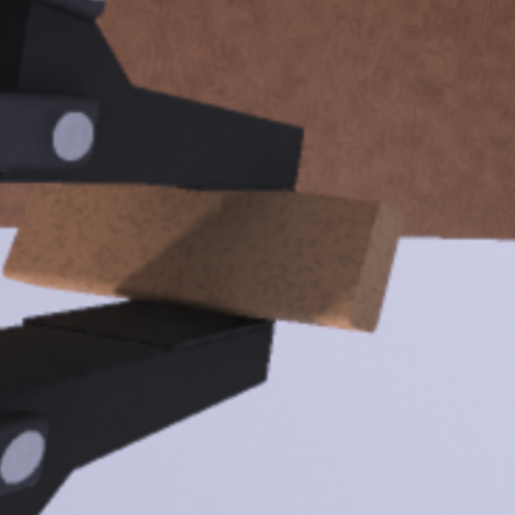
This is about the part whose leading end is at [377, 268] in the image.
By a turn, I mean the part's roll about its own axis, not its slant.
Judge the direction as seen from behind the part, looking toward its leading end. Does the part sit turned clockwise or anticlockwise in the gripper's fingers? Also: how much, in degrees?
anticlockwise, 17 deg
